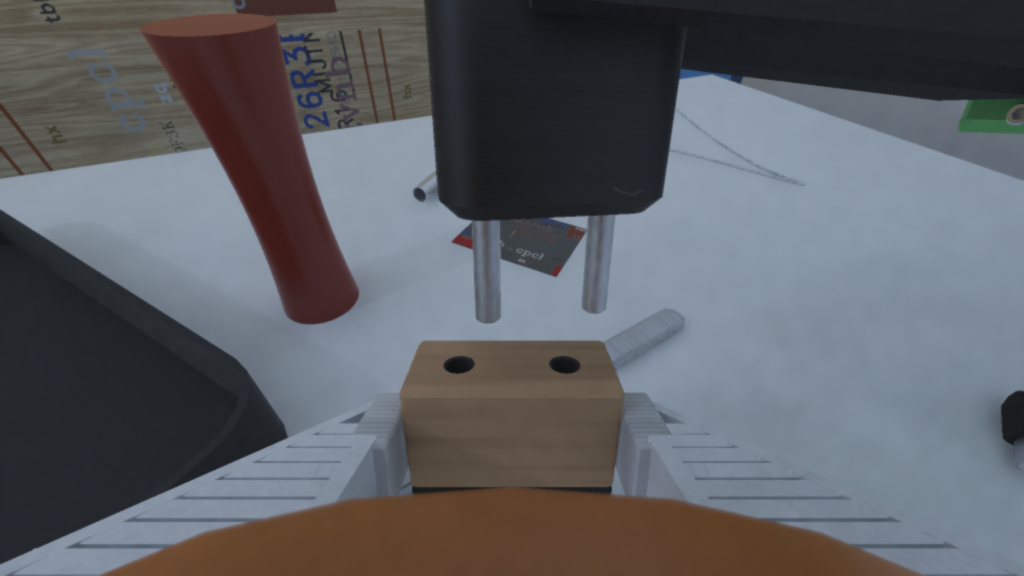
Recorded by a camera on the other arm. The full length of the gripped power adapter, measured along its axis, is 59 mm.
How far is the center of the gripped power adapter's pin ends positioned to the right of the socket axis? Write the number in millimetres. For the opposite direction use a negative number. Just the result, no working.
+5.2
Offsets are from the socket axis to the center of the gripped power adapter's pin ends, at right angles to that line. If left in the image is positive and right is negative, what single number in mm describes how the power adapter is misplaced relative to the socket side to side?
-5.2 mm
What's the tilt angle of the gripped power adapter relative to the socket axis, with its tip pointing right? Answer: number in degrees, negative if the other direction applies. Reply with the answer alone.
0
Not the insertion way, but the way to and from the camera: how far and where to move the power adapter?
2.0 mm closer to the camera
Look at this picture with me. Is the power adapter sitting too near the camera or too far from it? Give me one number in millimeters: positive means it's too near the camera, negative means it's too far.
-2.0 mm
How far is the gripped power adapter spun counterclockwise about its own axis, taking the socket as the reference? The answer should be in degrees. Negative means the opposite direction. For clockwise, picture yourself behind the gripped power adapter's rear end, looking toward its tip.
+11
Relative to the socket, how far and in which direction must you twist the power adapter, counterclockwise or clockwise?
Twist it 11° clockwise.
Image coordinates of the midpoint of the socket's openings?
(512, 364)
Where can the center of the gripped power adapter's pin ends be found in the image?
(542, 314)
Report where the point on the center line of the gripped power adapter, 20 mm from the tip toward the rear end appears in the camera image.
(545, 199)
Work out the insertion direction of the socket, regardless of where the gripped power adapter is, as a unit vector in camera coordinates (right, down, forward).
[0.00, 0.92, 0.39]
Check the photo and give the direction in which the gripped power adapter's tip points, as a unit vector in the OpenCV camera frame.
[0.00, 0.92, 0.39]
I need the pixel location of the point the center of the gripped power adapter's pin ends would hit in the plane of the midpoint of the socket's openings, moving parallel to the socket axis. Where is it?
(540, 359)
